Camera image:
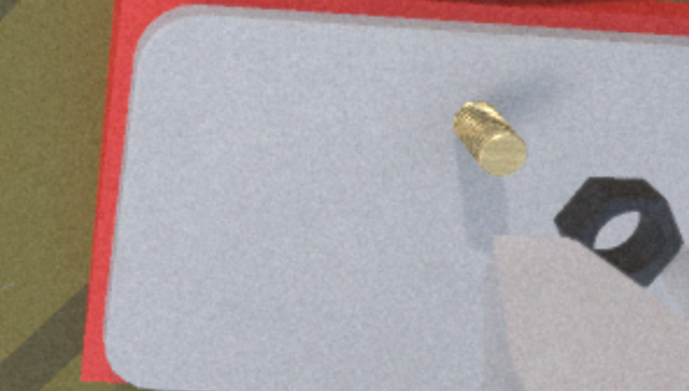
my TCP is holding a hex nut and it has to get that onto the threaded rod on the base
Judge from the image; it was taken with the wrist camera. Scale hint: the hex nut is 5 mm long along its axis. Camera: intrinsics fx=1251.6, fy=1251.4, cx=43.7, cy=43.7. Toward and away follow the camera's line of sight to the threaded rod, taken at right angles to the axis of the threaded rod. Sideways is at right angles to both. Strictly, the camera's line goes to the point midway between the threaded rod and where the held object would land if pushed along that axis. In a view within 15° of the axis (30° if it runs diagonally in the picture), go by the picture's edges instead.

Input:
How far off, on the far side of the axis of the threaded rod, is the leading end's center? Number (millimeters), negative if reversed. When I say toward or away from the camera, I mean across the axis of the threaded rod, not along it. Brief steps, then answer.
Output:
Leading end at (605, 219), threaded rod at (504, 155)
Gap along the axis ≈ 24.5 mm
Pushed straight on, it lands at (513, 117)
Its miss has a component of 24.9 px towards the camera
Scale that way ≈ 7.23 px/mm
Offset = 24.9 / 7.23 = 3.4 mm
Answer: -3.4
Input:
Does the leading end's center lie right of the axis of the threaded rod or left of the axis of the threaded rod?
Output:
Right
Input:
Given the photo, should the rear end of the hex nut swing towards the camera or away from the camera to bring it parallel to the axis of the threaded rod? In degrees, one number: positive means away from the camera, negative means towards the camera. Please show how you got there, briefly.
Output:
Leading end at (605, 219)
10 mm back along its center line: (653, 268)
If it were straight, that would be at (654, 272)
The difference has a component of 3.7 px towards the camera
At about 8.78 px/mm, that's 3.7 / 8.78 = 0.4 mm
Its rear end leans asin(0.4 / 10) = 2° that way, so its leading end points away from the camera
Answer: 2
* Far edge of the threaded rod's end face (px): (517, 171)
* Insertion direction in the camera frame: [-0.03, -0.37, 0.93]
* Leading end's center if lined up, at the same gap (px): (593, 263)
